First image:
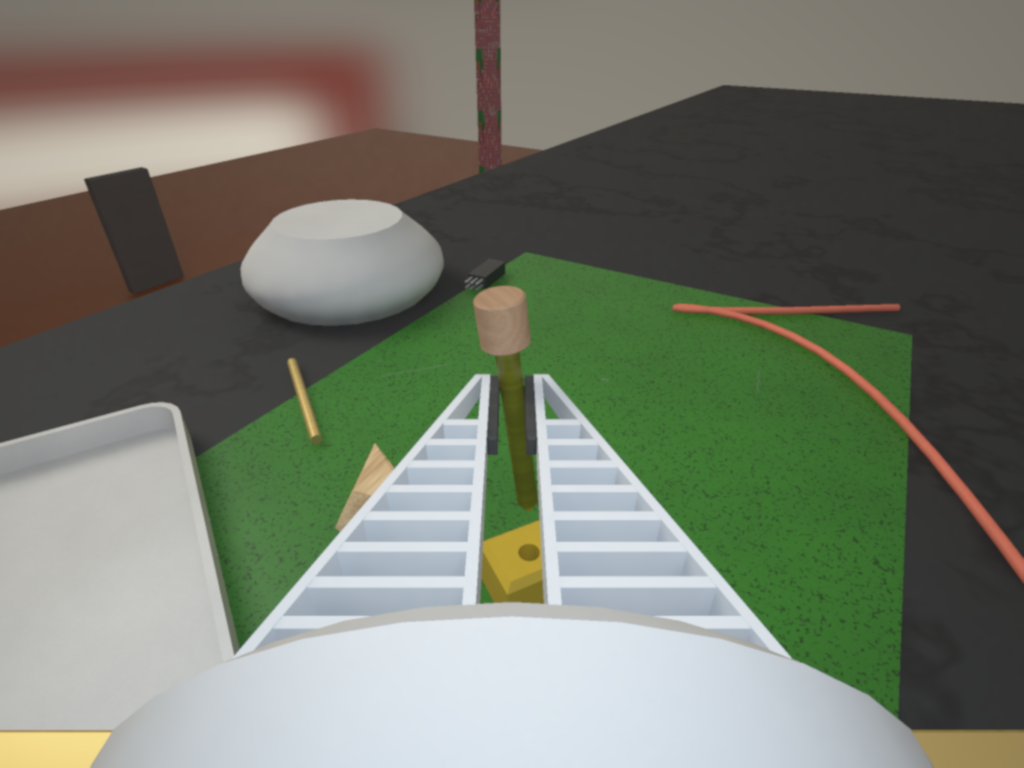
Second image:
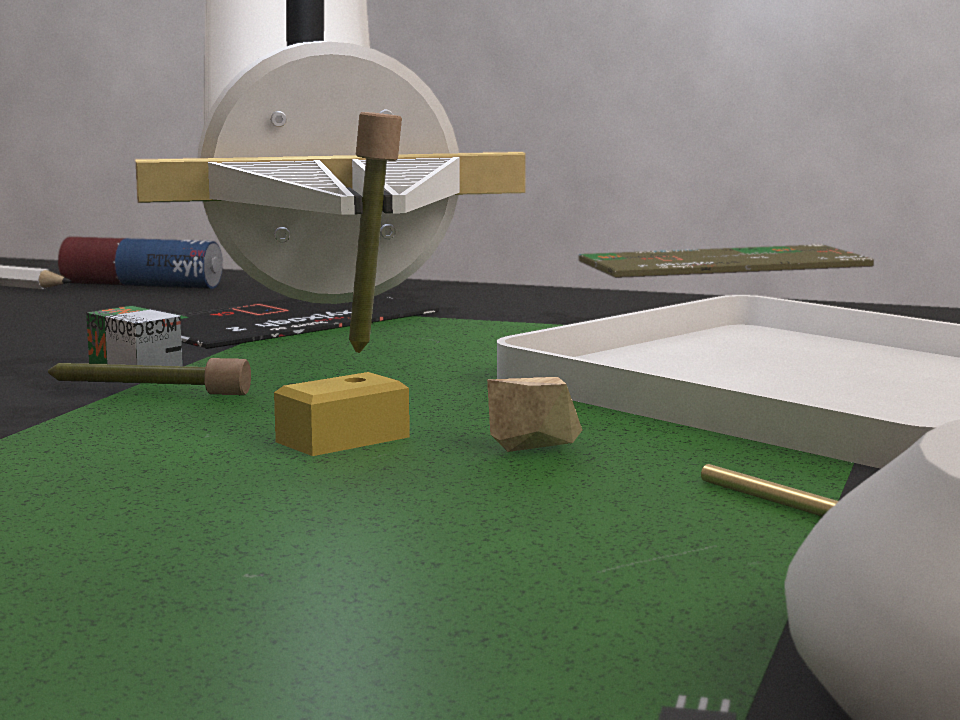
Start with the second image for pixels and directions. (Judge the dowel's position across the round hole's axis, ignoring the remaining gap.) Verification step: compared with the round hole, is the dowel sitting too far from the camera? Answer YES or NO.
NO

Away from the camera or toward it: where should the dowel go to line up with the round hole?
Away from it

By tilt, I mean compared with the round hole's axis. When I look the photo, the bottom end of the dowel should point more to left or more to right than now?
right

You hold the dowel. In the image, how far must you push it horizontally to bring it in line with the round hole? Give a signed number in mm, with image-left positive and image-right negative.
+1.0 mm
